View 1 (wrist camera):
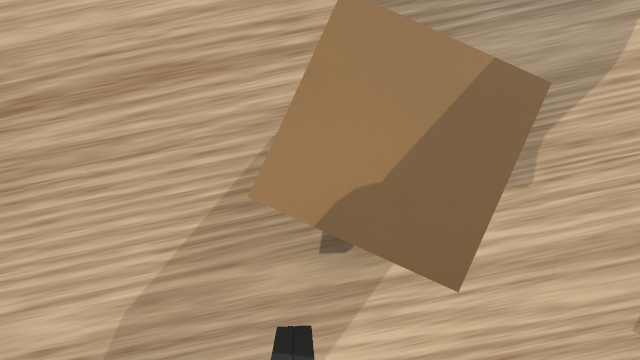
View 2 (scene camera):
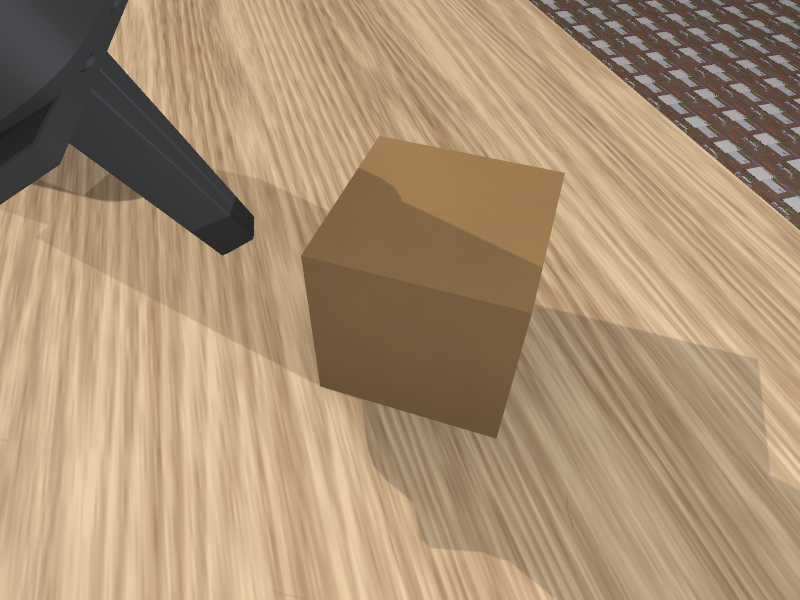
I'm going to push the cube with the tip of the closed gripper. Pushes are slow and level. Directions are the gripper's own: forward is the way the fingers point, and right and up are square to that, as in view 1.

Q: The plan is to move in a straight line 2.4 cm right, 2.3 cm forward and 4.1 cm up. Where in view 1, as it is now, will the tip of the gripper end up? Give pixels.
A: (359, 193)

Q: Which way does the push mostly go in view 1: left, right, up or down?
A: up

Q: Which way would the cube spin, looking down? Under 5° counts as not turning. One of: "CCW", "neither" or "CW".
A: neither

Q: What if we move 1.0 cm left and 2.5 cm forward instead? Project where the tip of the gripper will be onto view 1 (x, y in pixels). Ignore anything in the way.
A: (272, 282)

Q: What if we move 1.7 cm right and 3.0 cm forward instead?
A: (338, 272)

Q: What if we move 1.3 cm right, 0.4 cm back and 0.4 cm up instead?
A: (333, 337)

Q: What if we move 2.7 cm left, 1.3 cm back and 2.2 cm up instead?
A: (190, 330)
